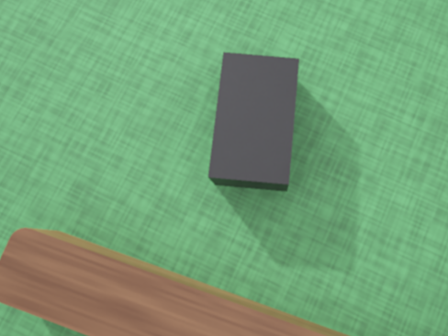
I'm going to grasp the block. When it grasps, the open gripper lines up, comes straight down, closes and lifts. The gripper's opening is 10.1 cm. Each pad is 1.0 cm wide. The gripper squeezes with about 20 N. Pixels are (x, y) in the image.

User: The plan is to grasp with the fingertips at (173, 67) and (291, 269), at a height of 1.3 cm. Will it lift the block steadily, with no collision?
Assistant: No.
